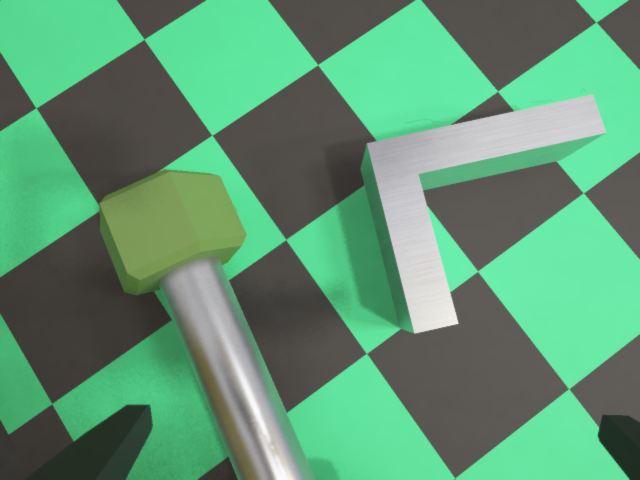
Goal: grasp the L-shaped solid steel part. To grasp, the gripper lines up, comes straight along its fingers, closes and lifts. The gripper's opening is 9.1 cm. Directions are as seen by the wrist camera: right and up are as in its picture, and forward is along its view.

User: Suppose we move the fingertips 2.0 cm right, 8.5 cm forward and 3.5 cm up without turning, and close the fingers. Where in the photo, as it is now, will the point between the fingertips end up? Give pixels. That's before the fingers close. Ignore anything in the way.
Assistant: [394, 242]

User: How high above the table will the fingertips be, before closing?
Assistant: 1.1 cm

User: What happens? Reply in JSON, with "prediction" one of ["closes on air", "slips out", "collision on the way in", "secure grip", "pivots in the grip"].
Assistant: {"prediction": "secure grip"}
